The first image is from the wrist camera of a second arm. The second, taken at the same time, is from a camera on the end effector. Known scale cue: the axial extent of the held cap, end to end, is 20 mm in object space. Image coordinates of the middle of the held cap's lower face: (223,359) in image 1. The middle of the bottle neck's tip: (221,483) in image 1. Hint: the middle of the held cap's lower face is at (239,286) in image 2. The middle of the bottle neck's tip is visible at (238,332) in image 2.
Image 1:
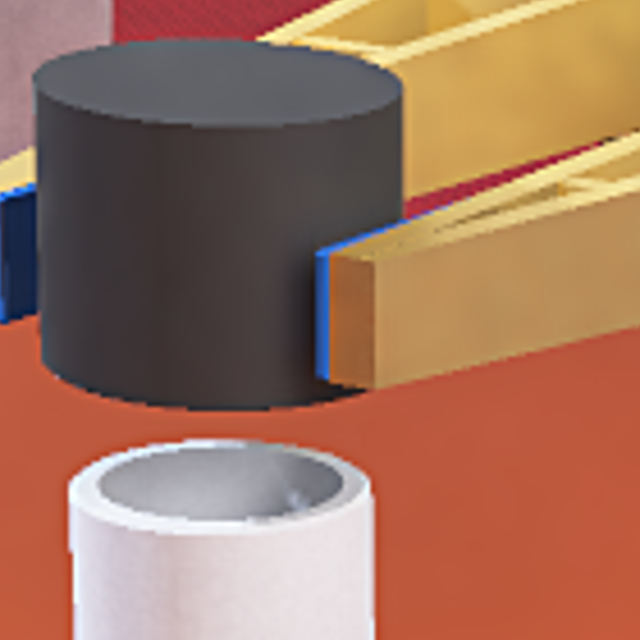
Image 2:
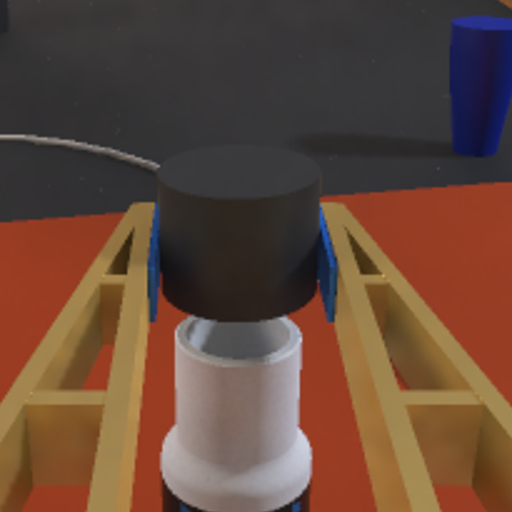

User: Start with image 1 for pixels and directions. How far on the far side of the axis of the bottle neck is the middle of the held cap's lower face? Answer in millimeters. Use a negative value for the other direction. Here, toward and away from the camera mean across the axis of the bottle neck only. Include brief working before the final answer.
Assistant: Image 1: bottom at (223,359), bottle neck at (221,483)
Image 2: bottom at (239,286), bottle neck at (238,332)
Let g be the gap along the axis, d the offset away from image 1's camera, and s the offset to the right in image 1
s ≈ 0.5 mm
In image 1 it looks 8.7 mm out along the axis: 0.95 g + 0.31 d = 8.7
In image 2 it looks 7.4 mm out along the axis: 0.88 g - 0.39 d - 0.28 s = 7.4
Solving: g = 8.9 mm, d = 0.8 mm
Final answer: 0.8

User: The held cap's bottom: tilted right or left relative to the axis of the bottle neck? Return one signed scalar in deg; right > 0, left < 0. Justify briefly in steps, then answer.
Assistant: Bottom at (223,359)
10 mm back along its center line: (221,221)
If it were straight, that would be at (219,221)
The difference has a component of 2.3 px right
At about 14.63 px/mm, that's 2.3 / 14.63 = 0.2 mm
Its top leans asin(0.2 / 10) = 1° that way, so its bottom points left
Final answer: -1

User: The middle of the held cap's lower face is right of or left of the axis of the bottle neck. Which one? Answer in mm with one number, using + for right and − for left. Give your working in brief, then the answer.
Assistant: Bottom at (223,359), bottle neck at (221,483)
Gap along the axis ≈ 8.9 mm
Pushed straight on, it lands at (227,479)
Its miss has a component of 6.4 px right
Scale that way ≈ 14.31 px/mm
Offset = 6.4 / 14.31 = 0.4 mm
Final answer: 0.4
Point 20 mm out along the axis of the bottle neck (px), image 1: (212,208)
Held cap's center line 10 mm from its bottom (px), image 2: (238,229)
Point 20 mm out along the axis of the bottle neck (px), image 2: (239,221)
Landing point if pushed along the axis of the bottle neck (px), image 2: (238,335)
